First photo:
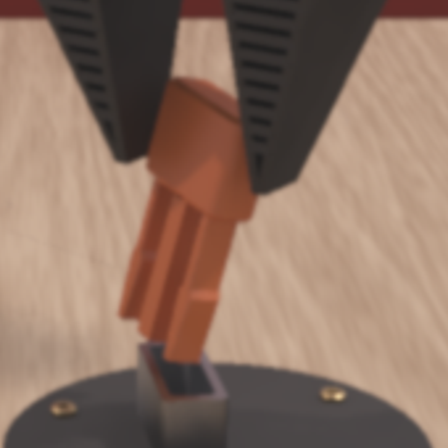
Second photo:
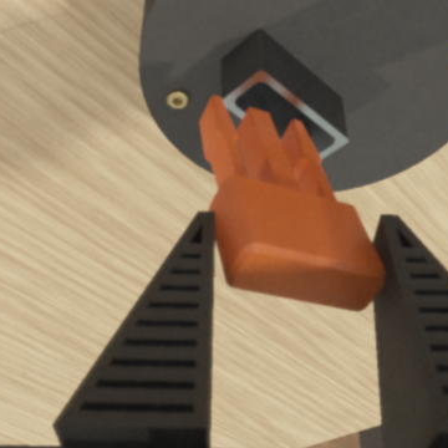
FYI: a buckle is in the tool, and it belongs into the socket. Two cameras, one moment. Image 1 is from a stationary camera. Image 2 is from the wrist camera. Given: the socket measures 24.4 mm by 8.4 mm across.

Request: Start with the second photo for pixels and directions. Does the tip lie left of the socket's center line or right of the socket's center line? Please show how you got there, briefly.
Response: Tip at [251, 122], socket at [286, 122]
Gap along the axis ≈ 3.2 mm
Pushed straight in, it lands at [250, 111]
Its miss has a component of 35.0 px left
Scale that way ≈ 4.81 px/mm
Offset = 35.0 / 4.81 = 7.3 mm
Final answer: Left

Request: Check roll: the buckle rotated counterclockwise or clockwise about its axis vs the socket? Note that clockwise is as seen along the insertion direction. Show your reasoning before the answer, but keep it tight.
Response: Across its tip, its midline runs from [205, 109] to [294, 135]
Matched to the socket, that would run from [214, 95] to [284, 147]
So it's rolled about 20° counterclockwise
Final answer: Counterclockwise

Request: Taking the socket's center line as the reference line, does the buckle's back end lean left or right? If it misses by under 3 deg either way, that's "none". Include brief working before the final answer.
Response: Tip at [251, 122]
30 mm back along its center line: [285, 215]
If it were straight, that would be at [255, 237]
The difference has a component of 31.4 px right
At about 5.65 px/mm, that's 31.4 / 5.65 = 5.6 mm
Its back end leans asin(5.6 / 30) = 11° that way, so its tip points left
Final answer: Right

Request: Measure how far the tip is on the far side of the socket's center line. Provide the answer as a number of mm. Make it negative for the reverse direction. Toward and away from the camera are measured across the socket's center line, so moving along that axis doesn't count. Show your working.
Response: The second photo: tip at [251, 122], socket at [286, 122]
The first photo: tip at [157, 338], socket at [181, 369]
Let g be the gap along the axis, d the offset away from the second photo's camera, and s the offset to the right in the second photo
s ≈ -7.3 mm
In the second photo it looks -0.6 mm out along the axis: 0.68 g + 0.73 d + 0.02 s = -0.6
In the first photo it looks 5.5 mm out along the axis: 0.92 g - 0.33 d - 0.19 s = 5.5
Solving: g = 3.2 mm, d = -3.6 mm
Final answer: -3.6

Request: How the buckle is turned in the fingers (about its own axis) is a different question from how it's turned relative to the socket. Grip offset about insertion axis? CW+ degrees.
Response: +23°

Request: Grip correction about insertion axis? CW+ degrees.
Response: -23°

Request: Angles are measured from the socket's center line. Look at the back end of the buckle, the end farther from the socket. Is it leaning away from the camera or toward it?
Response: Toward it

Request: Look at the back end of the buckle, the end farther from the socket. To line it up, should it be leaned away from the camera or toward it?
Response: Away
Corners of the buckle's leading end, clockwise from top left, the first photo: [115, 315], [146, 316], [200, 362], [168, 361]
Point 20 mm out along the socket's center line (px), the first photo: [183, 265]
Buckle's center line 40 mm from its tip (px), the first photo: [213, 135]
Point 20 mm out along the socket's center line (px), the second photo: [291, 193]
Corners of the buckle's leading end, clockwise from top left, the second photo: [212, 94], [302, 121], [287, 148], [198, 123]
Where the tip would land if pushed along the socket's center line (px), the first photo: [157, 354]

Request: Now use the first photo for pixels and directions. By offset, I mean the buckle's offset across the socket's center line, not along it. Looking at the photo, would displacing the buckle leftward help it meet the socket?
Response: No
